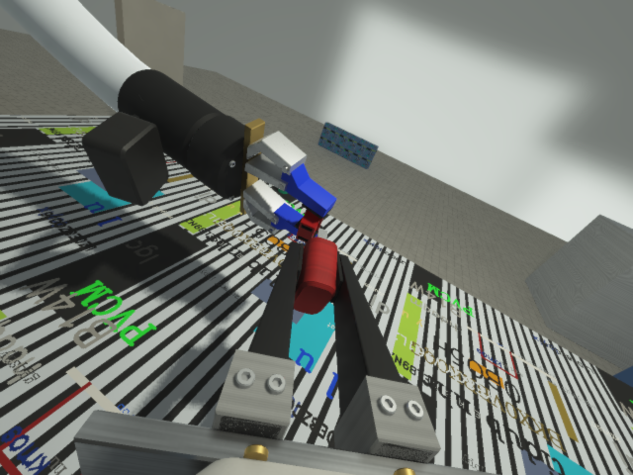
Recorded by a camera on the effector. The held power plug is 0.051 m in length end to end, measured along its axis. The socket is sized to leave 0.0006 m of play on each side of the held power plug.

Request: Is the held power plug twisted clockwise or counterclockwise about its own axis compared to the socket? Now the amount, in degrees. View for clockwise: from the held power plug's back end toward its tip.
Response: clockwise, 6°
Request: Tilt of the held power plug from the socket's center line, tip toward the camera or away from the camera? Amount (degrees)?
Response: away, 8°
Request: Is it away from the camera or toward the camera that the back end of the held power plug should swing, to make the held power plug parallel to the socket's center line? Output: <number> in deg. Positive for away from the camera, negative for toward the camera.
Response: 8
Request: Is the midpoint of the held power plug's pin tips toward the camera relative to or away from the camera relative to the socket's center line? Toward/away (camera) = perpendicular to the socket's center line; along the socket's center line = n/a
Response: toward
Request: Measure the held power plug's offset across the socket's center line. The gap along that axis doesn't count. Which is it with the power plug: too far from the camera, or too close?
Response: Too close to the camera, 7.1 mm.
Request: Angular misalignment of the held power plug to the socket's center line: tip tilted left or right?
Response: left
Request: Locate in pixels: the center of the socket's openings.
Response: [304, 233]
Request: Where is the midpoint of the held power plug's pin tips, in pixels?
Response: [319, 235]
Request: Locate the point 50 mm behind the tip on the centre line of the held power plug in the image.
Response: [311, 299]
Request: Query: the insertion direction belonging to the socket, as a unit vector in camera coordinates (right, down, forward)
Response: [0.33, -0.70, 0.63]
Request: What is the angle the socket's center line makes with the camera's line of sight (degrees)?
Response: 51°
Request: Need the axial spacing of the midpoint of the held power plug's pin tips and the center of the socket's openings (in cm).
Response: 0.17 cm
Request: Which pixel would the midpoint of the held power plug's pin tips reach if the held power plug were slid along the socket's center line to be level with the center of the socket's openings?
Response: [320, 234]
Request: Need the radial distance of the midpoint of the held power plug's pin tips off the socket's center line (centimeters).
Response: 1.20 cm
